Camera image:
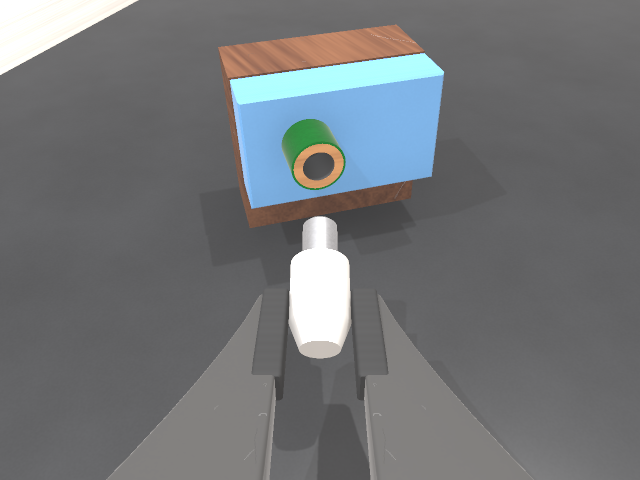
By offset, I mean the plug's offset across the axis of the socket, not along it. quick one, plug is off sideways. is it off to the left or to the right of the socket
to the left
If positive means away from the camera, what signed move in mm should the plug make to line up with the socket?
-0.7 mm
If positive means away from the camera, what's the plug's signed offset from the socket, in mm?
+0.7 mm
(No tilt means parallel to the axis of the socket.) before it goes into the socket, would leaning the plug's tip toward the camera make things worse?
yes
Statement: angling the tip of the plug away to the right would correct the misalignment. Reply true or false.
false
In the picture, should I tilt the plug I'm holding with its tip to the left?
Yes
